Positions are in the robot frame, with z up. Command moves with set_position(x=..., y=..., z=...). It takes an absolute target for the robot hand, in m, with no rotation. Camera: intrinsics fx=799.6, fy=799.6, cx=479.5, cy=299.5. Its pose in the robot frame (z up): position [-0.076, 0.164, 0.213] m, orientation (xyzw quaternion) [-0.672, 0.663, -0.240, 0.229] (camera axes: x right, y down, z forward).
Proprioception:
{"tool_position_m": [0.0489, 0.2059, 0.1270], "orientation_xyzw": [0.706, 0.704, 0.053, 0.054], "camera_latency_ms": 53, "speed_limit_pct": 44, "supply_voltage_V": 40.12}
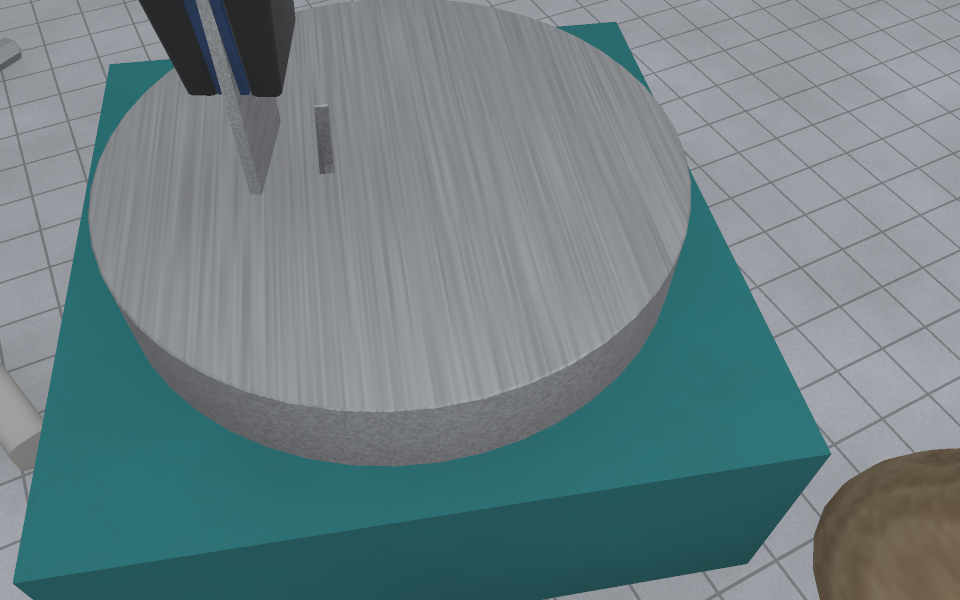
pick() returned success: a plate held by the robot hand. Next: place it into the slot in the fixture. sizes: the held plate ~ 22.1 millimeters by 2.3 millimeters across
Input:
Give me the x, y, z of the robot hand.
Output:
[0.0489, 0.2059, 0.1270]
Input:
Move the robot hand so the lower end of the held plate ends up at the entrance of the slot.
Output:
set_position(x=0.0633, y=0.1971, z=0.1202)
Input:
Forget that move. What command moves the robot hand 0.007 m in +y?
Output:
set_position(x=0.0489, y=0.2129, z=0.1270)
